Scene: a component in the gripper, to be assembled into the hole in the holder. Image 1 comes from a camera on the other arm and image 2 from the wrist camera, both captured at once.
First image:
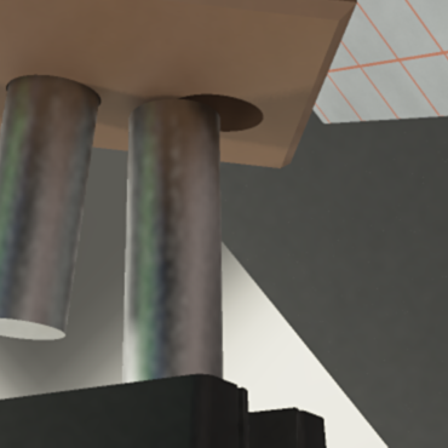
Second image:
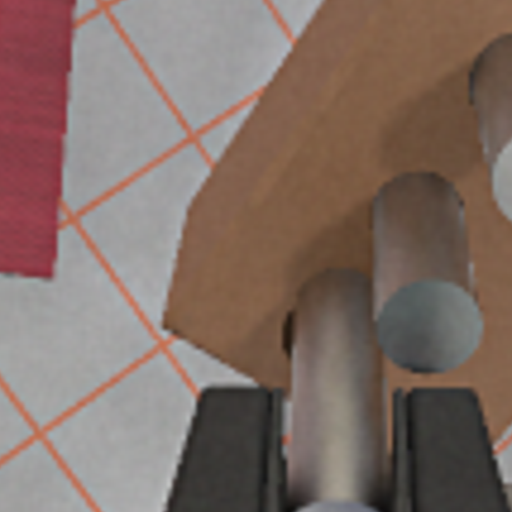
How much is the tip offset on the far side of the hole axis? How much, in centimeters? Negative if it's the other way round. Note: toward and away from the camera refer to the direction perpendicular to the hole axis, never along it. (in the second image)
-0.42
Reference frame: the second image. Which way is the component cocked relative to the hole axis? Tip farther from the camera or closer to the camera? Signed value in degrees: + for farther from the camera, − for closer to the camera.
-7
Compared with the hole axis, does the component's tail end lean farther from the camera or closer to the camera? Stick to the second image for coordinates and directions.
farther
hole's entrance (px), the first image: (216, 113)
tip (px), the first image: (174, 119)
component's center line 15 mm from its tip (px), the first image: (173, 257)
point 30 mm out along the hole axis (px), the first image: (186, 410)
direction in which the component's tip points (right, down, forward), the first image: [0.00, -0.90, 0.43]
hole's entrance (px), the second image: (326, 336)
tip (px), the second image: (339, 305)
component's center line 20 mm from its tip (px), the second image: (338, 423)
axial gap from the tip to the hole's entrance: 0.07 cm
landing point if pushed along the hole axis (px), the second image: (339, 302)
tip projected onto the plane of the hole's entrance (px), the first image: (175, 113)
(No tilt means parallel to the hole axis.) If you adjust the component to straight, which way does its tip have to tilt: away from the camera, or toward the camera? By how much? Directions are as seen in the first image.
Toward the camera, 4 degrees
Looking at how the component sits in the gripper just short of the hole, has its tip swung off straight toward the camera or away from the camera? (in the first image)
Its tip has swung 4° away from the camera.
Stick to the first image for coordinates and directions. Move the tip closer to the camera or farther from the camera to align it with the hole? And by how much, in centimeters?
0.11 cm closer
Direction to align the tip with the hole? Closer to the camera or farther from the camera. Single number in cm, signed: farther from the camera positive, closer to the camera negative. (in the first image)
-0.11
